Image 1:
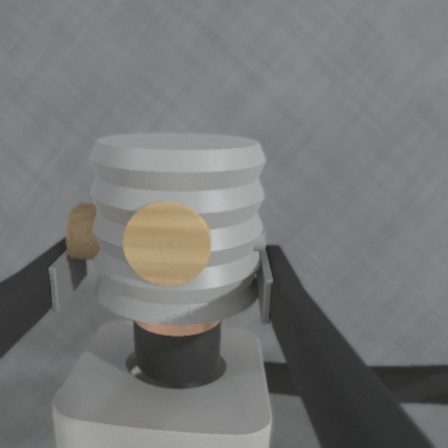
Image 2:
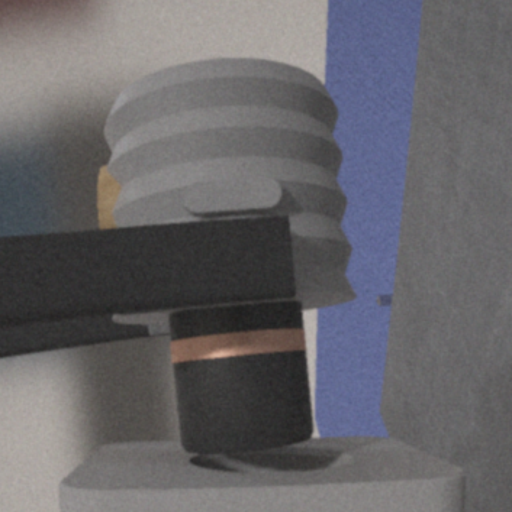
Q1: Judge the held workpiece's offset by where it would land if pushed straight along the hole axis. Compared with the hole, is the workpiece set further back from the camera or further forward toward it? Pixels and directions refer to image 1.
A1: Further forward
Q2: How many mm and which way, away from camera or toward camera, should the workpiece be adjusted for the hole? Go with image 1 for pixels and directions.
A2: 3.6 mm away from the camera.
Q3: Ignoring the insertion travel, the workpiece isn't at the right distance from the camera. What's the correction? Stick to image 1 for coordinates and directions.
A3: Move it farther from the camera.
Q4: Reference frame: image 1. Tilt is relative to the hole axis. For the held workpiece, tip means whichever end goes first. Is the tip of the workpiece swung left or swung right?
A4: It's swung right.
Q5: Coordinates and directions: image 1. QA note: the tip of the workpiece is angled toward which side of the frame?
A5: Right
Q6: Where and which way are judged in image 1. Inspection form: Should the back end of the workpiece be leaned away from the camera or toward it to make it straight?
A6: The back end should be leaned 4.9° away from the camera.
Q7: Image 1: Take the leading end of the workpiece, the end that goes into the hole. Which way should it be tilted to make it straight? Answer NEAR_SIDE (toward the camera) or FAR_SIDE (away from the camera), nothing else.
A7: NEAR_SIDE
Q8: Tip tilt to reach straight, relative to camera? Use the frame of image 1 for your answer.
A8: 4.9° toward the camera.
